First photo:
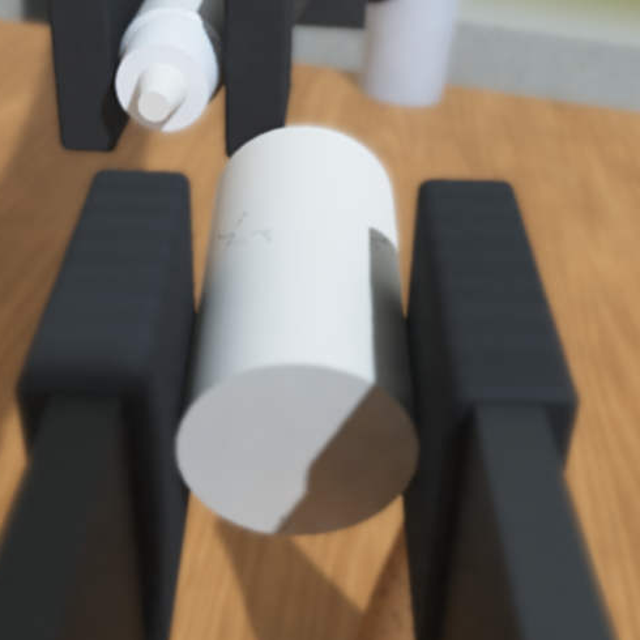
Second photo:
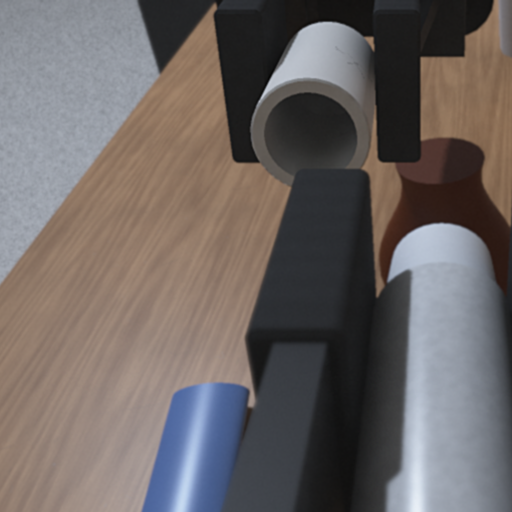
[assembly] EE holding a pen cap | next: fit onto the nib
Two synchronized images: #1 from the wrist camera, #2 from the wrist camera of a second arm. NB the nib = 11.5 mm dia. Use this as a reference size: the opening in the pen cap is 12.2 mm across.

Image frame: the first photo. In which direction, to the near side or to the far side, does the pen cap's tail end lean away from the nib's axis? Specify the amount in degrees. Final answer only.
Far side, 4 degrees
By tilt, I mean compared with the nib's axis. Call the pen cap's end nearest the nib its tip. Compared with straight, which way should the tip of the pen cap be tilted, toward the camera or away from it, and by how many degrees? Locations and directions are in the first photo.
Away from the camera, 4°
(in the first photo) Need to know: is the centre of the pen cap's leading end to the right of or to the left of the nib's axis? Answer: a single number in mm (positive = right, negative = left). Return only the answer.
16.5
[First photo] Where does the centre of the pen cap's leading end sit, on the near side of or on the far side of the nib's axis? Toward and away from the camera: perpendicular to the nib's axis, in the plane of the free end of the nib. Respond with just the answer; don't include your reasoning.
Near side
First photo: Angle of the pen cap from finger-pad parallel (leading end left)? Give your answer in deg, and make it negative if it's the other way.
0
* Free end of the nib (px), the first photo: (154, 106)
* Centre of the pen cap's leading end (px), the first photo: (303, 204)
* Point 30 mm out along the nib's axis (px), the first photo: (95, 238)
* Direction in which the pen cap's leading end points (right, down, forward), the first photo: [0.00, -0.60, 0.80]
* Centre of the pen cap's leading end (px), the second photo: (310, 137)
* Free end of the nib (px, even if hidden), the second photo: (441, 237)
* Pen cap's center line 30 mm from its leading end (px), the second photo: (329, 73)
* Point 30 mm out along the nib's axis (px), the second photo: (441, 122)
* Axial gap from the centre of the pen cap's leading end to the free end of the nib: 23.3 mm
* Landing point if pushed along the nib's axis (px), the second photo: (282, 231)
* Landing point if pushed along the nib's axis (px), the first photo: (313, 107)
